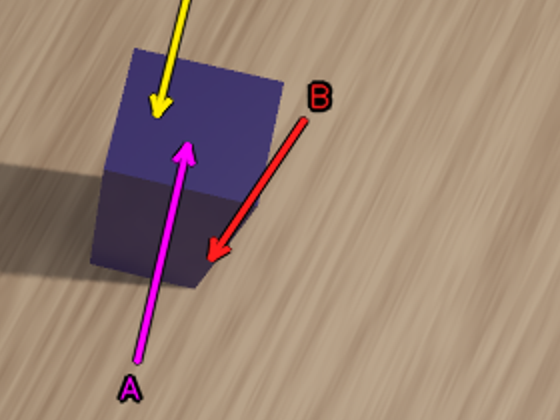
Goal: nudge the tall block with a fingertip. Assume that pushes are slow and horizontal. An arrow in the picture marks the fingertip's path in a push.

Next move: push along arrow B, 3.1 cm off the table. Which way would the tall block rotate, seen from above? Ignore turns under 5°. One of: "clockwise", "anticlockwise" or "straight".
clockwise
